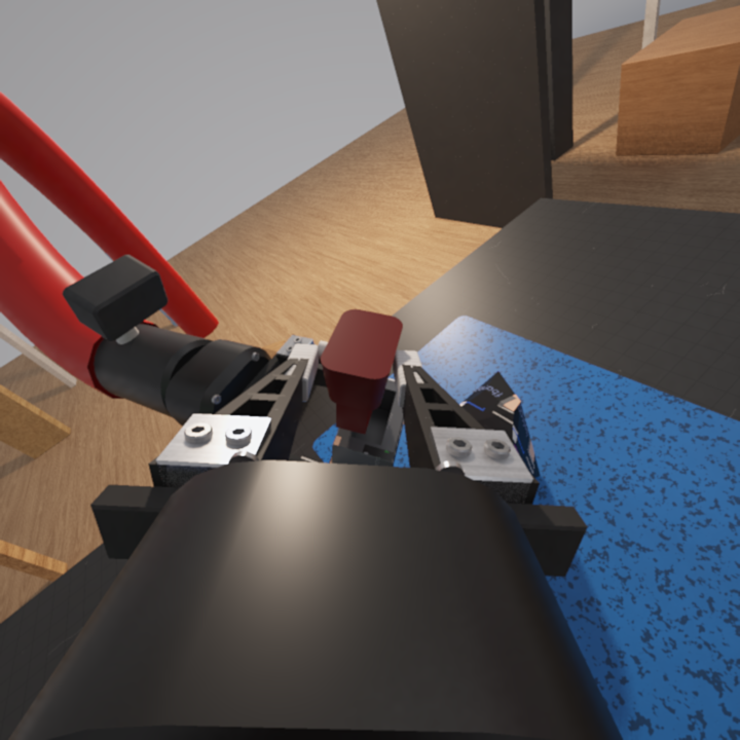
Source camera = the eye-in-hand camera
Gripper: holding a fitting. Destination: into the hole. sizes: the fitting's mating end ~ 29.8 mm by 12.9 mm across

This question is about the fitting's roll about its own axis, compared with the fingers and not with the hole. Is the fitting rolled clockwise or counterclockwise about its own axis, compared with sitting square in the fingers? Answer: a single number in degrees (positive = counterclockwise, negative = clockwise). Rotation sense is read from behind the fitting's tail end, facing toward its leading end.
-13

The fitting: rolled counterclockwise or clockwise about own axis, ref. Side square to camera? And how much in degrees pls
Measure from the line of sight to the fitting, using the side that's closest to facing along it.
clockwise, 11°

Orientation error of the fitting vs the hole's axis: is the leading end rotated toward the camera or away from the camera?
toward

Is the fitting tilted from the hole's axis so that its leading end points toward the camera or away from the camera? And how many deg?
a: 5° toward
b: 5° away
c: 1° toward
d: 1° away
a

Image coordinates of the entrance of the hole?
[374, 412]

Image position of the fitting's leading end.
[359, 406]

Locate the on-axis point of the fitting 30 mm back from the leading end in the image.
[363, 357]

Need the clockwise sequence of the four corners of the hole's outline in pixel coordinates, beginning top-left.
[369, 384], [396, 391], [381, 445], [350, 436]

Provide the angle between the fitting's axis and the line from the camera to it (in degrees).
39°

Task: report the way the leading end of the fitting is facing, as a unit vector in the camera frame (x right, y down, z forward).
[-0.07, 0.70, 0.71]

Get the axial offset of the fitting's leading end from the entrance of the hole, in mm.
4 mm

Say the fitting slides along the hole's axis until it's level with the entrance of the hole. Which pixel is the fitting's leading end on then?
[358, 411]

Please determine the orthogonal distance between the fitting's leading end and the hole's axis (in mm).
8 mm
